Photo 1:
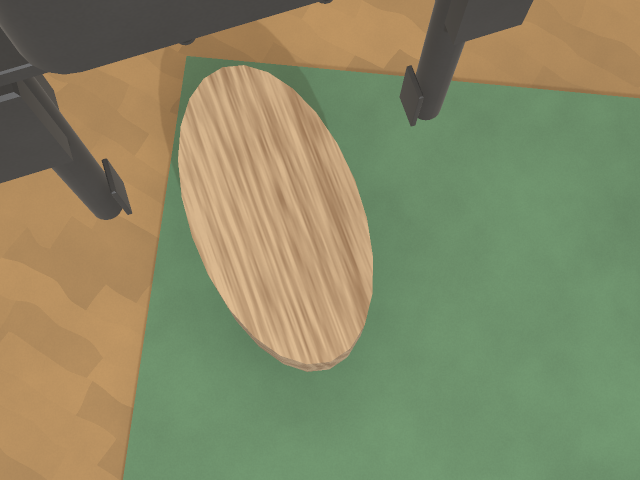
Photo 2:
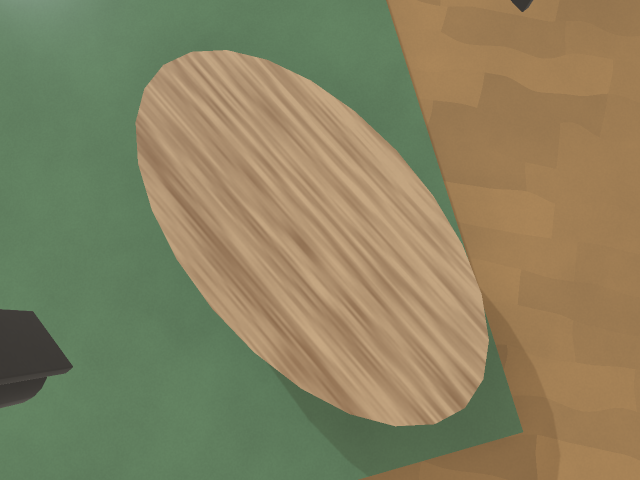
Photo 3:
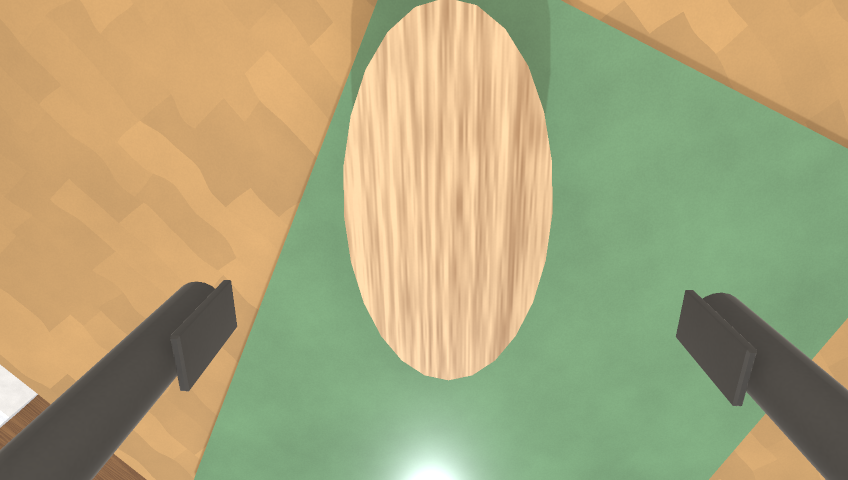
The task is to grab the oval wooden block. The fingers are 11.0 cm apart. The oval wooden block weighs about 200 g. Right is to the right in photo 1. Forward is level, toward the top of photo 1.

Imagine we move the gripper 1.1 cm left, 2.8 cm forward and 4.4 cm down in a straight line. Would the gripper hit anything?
No
